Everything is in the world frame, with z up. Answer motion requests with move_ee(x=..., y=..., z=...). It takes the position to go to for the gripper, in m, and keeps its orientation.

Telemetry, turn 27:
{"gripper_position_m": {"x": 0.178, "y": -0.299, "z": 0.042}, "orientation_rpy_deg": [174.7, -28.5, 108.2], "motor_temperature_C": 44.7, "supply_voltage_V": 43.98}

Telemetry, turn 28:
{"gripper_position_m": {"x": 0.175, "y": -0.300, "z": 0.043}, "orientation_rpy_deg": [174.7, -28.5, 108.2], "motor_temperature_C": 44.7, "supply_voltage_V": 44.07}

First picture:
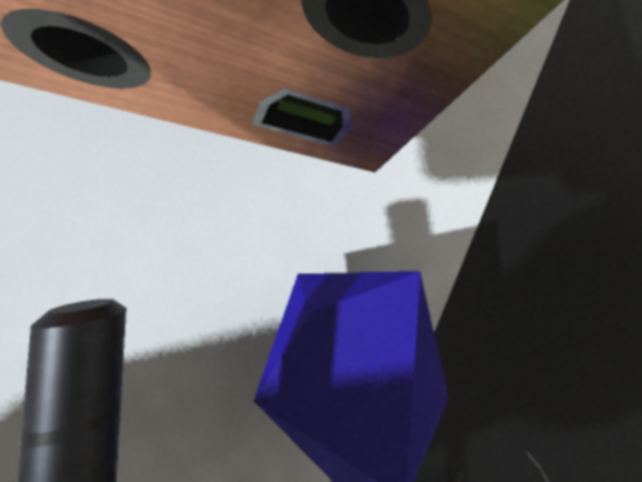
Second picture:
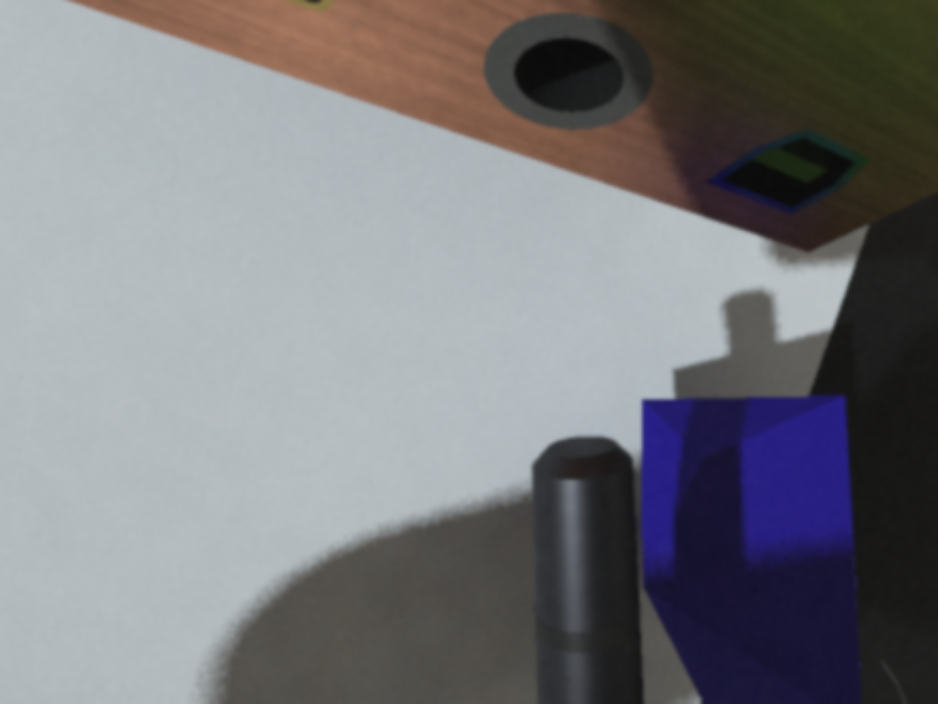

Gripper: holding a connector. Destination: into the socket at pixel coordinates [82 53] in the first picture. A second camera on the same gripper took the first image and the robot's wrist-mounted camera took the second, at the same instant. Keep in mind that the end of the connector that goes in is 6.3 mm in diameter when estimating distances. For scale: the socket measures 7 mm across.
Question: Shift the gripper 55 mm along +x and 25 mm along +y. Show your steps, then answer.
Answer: Now at {"x": 0.175, "y": -0.300, "z": 0.043}
Move by {"x": 0.055, "y": 0.025, "z": 0.000}
x: 0.175 + 0.055 = 0.230
y: -0.300 + 0.025 = -0.275
z: 0.043 + 0.000 = 0.043
Answer: move_ee(x=0.230, y=-0.275, z=0.043)
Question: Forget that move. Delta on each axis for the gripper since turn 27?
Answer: {"x": -0.003, "y": -0.001, "z": 0.001}
